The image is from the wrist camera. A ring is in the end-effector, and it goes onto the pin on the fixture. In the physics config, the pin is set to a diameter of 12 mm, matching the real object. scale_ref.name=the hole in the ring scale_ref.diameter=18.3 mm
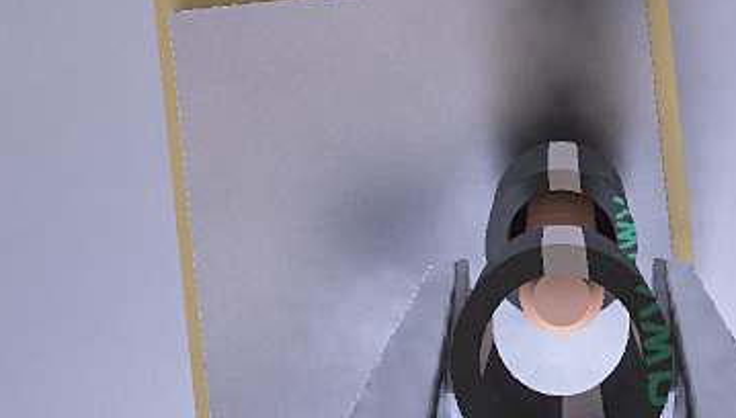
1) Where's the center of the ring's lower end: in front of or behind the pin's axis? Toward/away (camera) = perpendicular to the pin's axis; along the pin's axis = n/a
Behind

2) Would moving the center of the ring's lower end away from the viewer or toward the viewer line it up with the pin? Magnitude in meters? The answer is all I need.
0.0009 m toward

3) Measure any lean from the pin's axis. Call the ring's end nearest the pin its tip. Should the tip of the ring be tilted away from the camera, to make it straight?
No

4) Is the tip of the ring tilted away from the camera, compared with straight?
Yes

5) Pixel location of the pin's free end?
(561, 298)

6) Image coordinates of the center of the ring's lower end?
(561, 322)

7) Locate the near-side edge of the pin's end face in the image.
(561, 269)

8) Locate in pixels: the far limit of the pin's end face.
(561, 326)

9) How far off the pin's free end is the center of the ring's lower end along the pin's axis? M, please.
0.0060 m

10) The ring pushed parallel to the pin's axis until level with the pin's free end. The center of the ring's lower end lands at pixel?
(560, 304)

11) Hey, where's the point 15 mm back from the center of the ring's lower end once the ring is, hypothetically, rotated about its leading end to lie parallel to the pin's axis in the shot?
(561, 373)
